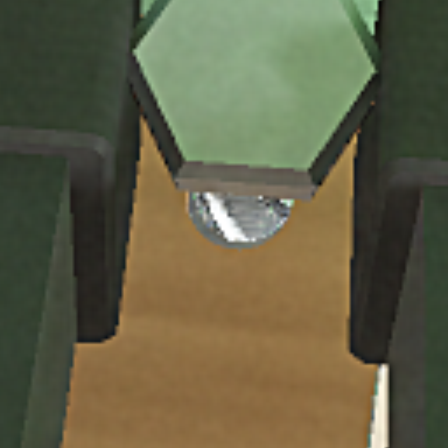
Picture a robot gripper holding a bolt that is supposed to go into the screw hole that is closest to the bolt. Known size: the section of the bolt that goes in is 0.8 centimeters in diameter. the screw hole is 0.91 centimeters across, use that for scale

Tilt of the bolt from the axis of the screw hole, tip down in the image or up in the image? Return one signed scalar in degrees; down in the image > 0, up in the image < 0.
-2.5
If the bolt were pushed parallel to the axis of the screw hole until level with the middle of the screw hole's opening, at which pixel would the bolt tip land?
(250,214)
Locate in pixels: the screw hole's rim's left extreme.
(185,196)
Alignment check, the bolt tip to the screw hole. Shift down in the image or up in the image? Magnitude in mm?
Up, 2 mm
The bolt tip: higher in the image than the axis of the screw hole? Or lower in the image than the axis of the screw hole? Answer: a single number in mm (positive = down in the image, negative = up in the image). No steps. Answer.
2
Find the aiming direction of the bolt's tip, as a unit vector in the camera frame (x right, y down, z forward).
[-0.03, 0.24, 0.97]
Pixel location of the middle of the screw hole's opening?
(239,195)
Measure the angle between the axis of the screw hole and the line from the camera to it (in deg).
10.6°
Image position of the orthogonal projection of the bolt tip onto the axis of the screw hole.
(233,172)
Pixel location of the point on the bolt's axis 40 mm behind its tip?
(251,96)
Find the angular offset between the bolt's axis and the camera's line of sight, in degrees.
7.8°
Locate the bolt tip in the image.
(244,192)
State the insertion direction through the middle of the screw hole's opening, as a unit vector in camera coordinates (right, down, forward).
[0.03, 0.28, 0.96]
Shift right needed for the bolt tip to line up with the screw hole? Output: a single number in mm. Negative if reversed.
-1
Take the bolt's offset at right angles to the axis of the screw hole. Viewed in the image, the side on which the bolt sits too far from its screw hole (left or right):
Right
